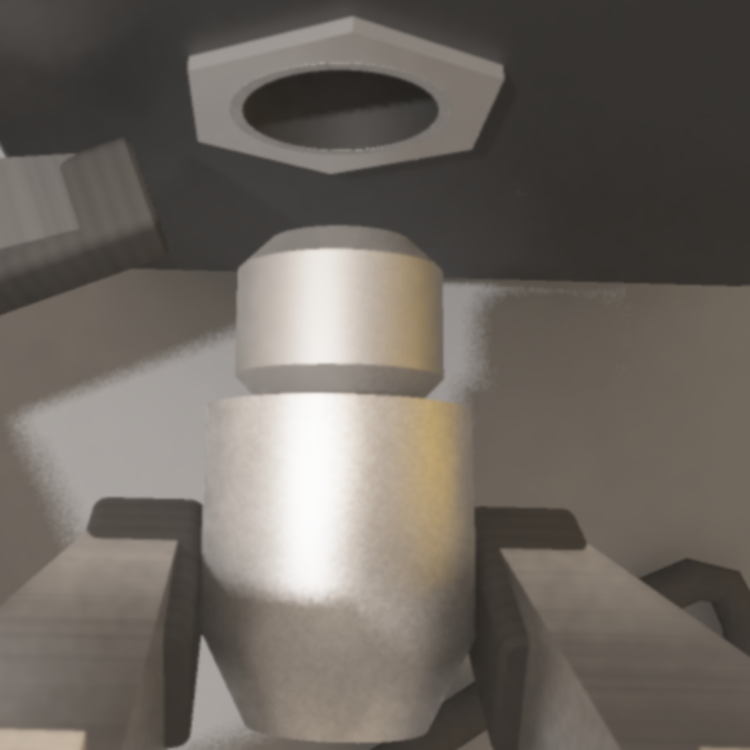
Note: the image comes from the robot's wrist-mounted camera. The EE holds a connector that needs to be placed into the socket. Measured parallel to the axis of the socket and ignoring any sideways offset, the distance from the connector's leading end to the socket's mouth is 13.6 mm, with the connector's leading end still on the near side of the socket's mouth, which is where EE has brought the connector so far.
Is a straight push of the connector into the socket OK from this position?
No. Swing the connector's rear end 3° closer to the camera, pivoting on its tip. Shift the connector 3.3 mm farther from the camera. Then guide it straight in.
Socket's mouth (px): (339, 112)
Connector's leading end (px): (340, 244)
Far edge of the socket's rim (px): (339, 150)
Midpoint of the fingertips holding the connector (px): (332, 553)
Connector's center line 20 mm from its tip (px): (337, 484)
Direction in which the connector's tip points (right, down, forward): [0.02, -0.97, 0.24]
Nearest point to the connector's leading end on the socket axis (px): (338, 255)
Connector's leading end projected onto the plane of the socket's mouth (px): (341, 97)
